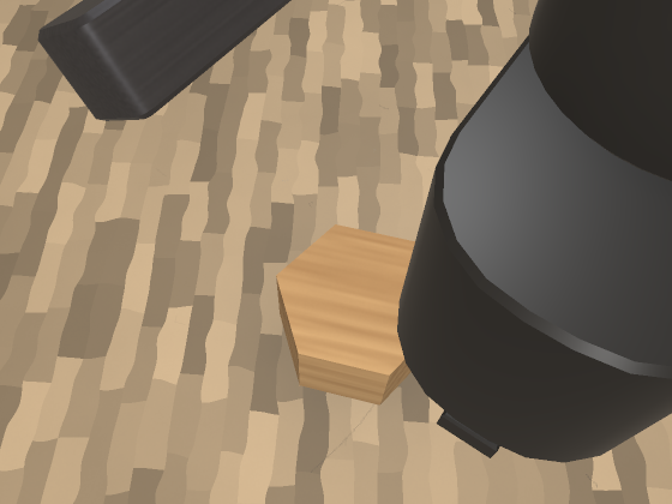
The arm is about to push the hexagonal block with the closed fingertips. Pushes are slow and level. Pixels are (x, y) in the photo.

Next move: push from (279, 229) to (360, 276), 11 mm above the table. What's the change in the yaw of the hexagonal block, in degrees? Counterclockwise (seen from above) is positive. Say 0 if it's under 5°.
-15
